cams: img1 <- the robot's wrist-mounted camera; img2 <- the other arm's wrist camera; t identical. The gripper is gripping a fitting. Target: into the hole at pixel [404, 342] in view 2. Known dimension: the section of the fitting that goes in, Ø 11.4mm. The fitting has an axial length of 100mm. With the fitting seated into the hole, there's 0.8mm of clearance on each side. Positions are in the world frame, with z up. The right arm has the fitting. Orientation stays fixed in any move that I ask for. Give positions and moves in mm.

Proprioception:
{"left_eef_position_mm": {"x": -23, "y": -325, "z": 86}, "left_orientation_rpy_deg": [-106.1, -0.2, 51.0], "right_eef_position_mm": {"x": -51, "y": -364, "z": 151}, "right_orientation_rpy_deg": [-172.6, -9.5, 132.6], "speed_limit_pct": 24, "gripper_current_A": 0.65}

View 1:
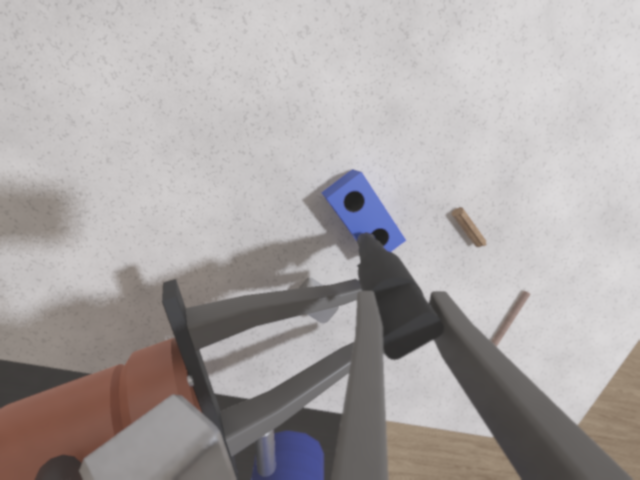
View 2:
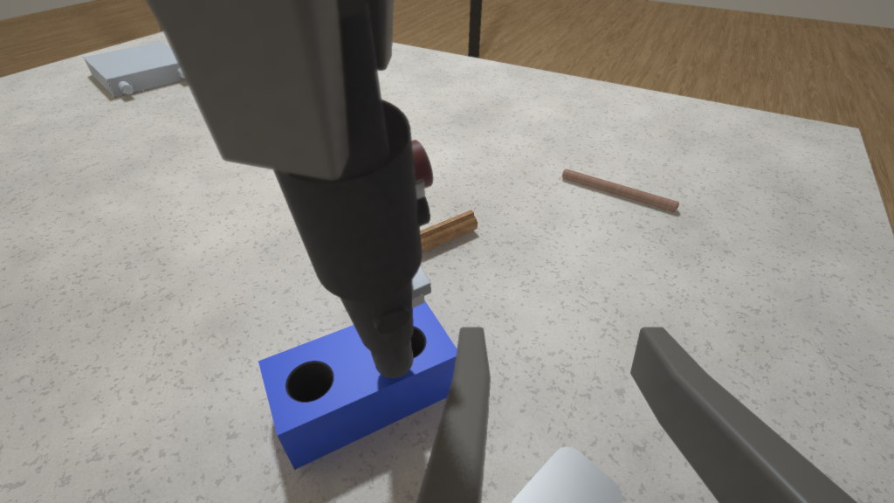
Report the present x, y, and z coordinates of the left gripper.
{"x": -23, "y": -325, "z": 86}
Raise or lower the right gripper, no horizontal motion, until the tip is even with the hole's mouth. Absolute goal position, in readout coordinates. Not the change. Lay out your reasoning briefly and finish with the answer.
Now at {"x": -51, "y": -364, "z": 151}
Move by {"x": 0, "y": 0, "z": -5}
x: -51 + 0 = -51
y: -364 + 0 = -364
z: 151 - 5 = 146
Answer: {"x": -51, "y": -364, "z": 146}
